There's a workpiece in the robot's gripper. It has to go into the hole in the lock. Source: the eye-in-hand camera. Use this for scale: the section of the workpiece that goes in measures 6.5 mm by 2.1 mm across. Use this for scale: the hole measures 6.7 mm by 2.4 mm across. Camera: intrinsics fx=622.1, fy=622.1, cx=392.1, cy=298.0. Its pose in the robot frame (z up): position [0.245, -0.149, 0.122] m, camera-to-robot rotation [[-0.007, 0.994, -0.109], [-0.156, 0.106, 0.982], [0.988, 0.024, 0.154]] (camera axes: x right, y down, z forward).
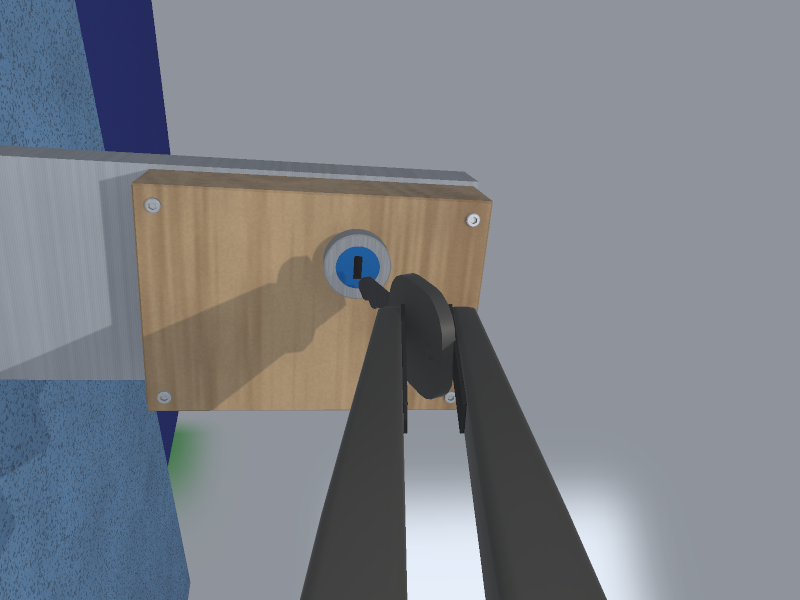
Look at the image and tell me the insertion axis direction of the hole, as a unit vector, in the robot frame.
[-0.46, 0.89, 0.00]
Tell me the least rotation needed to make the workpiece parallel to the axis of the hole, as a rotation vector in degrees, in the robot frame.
[16, 8, -1]
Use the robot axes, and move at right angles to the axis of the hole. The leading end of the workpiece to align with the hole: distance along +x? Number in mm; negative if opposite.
-1.6
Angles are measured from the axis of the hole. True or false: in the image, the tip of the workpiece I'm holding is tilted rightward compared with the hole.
False
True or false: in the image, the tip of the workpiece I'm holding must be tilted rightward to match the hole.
True
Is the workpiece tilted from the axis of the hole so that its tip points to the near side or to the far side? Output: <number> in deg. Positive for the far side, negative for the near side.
-6.0
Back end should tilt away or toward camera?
toward
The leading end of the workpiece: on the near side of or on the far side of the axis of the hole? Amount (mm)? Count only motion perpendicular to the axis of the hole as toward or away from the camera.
far side, 1.9 mm
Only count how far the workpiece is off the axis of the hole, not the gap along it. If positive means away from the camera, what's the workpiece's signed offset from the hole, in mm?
+1.9 mm
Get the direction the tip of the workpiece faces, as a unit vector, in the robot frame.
[-0.45, 0.84, -0.30]
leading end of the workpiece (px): (362, 284)
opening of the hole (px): (357, 267)
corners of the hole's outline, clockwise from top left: (354, 256), (362, 256), (361, 278), (353, 278)
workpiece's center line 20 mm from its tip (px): (394, 312)
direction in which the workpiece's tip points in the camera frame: [-0.43, -0.36, 0.83]
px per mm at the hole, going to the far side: 3.4
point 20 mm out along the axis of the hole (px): (364, 292)
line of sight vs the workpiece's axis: 31.1°
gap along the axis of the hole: 8.9 mm
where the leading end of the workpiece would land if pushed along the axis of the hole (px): (359, 273)
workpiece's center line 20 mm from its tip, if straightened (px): (369, 312)
